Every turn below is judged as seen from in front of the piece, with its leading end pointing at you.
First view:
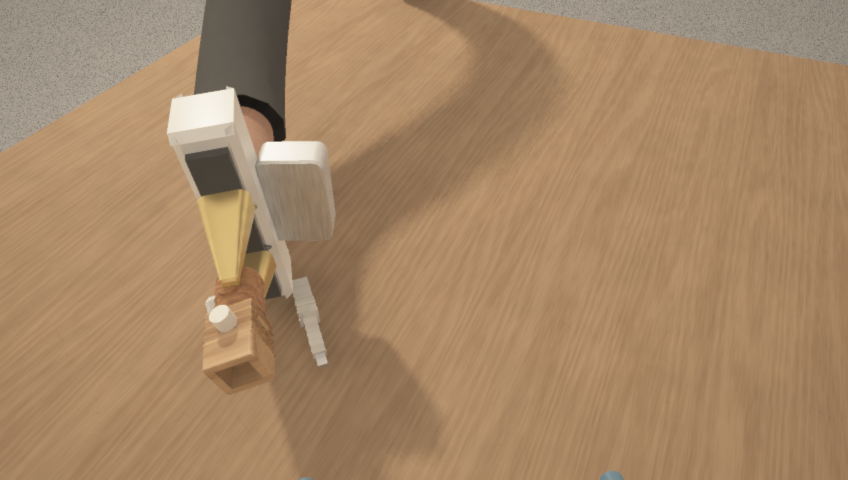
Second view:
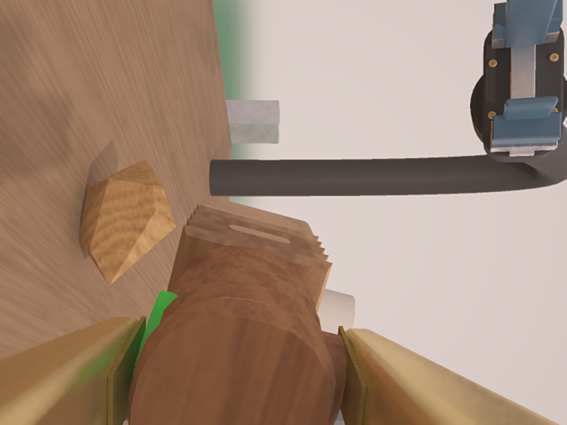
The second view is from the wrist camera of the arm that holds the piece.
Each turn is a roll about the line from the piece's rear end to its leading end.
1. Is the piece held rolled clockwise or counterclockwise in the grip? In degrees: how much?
11 degrees counterclockwise
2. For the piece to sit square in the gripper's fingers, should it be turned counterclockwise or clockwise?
clockwise
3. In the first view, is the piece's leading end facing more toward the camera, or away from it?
toward
